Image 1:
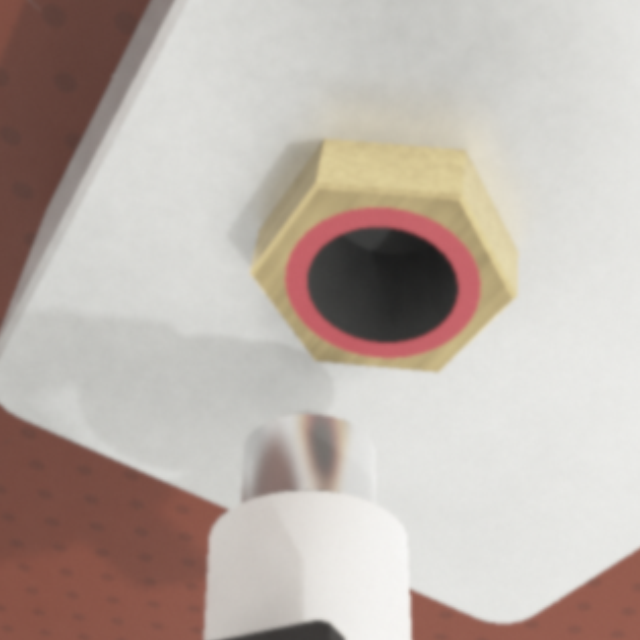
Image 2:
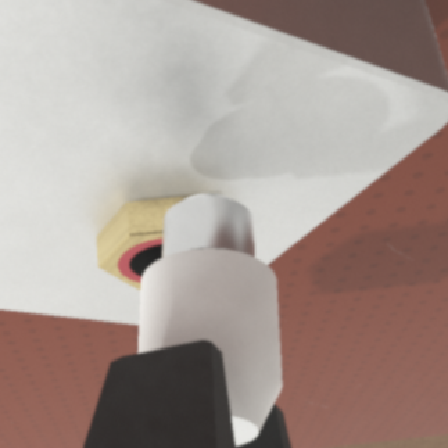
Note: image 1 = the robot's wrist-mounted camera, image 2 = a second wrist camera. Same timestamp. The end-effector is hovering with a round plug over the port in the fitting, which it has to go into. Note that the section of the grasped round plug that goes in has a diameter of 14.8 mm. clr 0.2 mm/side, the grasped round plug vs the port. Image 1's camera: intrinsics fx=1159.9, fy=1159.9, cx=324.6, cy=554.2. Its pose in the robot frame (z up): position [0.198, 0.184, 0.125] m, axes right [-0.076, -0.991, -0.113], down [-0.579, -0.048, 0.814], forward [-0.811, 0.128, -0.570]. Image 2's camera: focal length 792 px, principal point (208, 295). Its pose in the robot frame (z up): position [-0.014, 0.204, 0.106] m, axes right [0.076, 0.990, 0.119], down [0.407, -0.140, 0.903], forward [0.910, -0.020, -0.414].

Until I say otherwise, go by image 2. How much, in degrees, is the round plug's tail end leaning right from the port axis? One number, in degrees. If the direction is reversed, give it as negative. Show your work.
Leading end at (208, 212)
20 mm back along its center line: (209, 319)
If it were straight, that would be at (224, 323)
The difference has a component of 14.6 px left
At about 6.52 px/mm, that's 14.6 / 6.52 = 2.2 mm
Its tail end leans asin(2.2 / 20) = 6° that way, so its leading end points right
So: -6

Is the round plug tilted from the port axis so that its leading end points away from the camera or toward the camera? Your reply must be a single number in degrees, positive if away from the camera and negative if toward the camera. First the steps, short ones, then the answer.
Leading end at (208, 212)
20 mm back along its center line: (209, 319)
If it were straight, that would be at (224, 323)
The difference has a component of 4.7 px toward the camera
At about 2.5 px/mm, that's 4.7 / 2.5 = 1.9 mm
Its tail end leans asin(1.9 / 20) = 5° that way, so its leading end points away from the camera
So: +5

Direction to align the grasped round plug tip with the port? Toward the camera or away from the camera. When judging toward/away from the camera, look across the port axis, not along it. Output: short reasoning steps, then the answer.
Image 2: leading end at (208, 212), port at (168, 261)
Image 1: leading end at (308, 437), port at (382, 287)
Let g be the gap along the axis, d the offset away from image 2's camera, and s the offset to the right in image 2
s ≈ 8.0 mm
In image 2 it looks -7.4 mm out along the axis: 0.89 g + 0.46 d - 0.01 s = -7.4
In image 1 it looks 17.4 mm out along the axis: 0.67 g - 0.74 d + 0.07 s = 17.4
Solving: g = 2.4 mm, d = -20.6 mm
So: away

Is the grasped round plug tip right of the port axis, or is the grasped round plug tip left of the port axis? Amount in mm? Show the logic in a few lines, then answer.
Leading end at (208, 212), port at (168, 261)
Gap along the axis ≈ 2.3 mm
Pushed straight in, it lands at (207, 200)
Its miss has a component of 45.3 px right
Scale that way ≈ 5.63 px/mm
Offset = 45.3 / 5.63 = 8.0 mm
So: right, 8.0 mm
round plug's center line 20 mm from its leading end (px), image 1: (307, 593)
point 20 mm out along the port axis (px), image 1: (363, 440)
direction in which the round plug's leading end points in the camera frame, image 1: [0.00, -0.87, 0.50]
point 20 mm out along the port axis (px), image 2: (179, 360)
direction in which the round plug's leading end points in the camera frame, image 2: [0.00, -0.87, 0.50]
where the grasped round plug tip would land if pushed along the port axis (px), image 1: (311, 421)

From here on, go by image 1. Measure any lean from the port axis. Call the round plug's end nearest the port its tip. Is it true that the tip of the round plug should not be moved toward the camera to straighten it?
Yes

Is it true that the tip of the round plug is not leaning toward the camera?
No

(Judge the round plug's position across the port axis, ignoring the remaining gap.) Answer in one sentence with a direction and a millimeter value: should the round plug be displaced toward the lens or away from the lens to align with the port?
It should be displaced 21.4 mm toward the lens.

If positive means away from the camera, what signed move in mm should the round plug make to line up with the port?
-21.4 mm
